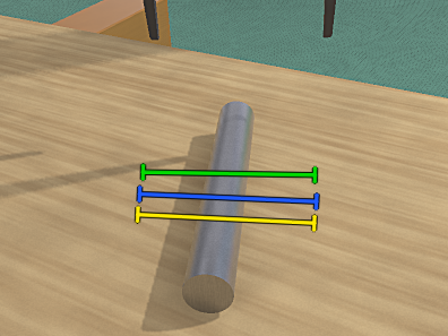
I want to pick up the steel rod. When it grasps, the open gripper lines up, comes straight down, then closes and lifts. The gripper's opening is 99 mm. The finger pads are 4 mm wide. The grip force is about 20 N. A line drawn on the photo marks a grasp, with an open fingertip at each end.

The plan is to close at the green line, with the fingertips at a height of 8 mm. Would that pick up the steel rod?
Yes
